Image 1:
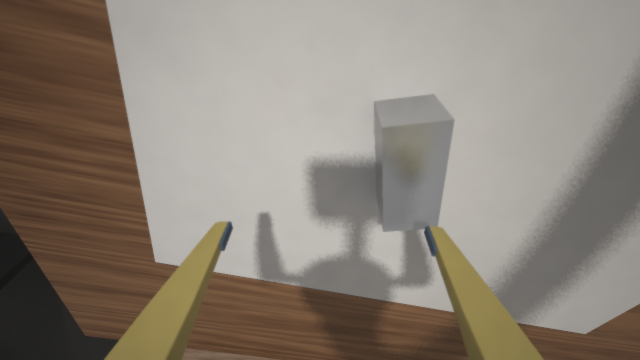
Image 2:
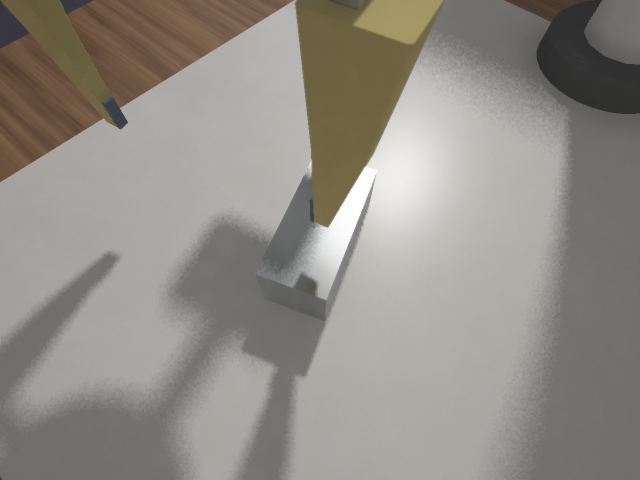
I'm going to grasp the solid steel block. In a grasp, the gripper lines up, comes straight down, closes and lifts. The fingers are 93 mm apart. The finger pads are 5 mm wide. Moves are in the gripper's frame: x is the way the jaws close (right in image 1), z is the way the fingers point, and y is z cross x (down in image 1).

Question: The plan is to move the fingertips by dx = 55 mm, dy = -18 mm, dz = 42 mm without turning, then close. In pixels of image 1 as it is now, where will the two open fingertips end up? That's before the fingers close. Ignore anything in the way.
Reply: (343, 150) and (510, 152)

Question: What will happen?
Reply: It's held firmly, and lifts cleanly.

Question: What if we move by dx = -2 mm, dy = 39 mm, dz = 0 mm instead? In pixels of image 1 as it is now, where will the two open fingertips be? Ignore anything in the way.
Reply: (241, 272) and (405, 277)

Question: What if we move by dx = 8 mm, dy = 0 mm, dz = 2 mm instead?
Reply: (249, 222) and (441, 226)

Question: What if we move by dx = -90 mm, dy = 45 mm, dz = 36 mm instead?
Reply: (131, 228) and (264, 231)

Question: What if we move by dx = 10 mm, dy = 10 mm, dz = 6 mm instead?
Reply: (258, 230) and (437, 234)
